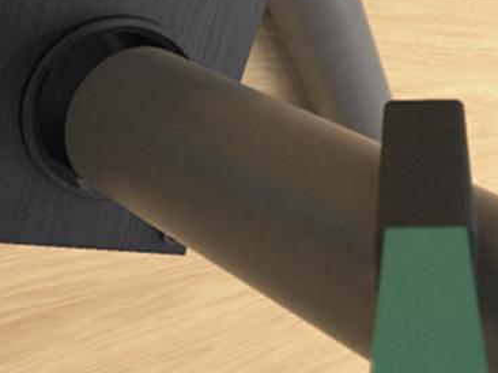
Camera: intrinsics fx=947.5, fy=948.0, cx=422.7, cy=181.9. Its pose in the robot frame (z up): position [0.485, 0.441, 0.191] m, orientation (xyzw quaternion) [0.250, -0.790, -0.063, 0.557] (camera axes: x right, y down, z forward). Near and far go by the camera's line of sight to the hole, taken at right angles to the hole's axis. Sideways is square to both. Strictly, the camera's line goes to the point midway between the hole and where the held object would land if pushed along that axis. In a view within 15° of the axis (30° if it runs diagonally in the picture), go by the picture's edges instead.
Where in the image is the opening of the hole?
x=121, y=111

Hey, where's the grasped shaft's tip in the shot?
x=133, y=120

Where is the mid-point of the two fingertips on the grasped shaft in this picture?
x=426, y=242

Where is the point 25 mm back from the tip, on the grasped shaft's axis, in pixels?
x=209, y=160

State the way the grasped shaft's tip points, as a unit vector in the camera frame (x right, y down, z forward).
[-0.73, -0.33, 0.59]

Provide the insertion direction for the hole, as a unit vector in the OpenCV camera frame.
[-0.65, -0.36, 0.67]

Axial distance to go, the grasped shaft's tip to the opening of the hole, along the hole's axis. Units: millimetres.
5.7 mm

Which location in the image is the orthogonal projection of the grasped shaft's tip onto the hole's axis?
x=133, y=120

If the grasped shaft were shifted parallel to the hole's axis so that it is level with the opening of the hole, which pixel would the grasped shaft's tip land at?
x=121, y=111

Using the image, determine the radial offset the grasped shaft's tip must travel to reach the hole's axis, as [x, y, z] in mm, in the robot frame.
[0.1, 0.0, 0.0]

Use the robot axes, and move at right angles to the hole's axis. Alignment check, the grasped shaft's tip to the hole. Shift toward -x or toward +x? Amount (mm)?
+x, 0.1 mm

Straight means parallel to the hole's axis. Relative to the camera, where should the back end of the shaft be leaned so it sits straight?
Toward the camera

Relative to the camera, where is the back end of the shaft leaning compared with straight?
Away from the camera

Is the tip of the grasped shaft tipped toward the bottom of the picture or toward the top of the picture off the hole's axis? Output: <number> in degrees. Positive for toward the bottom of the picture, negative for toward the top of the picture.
5

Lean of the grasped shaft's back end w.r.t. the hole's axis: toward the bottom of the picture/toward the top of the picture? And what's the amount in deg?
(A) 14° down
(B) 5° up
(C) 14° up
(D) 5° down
B

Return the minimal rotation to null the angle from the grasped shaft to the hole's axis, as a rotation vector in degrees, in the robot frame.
[-5, 5, 1]
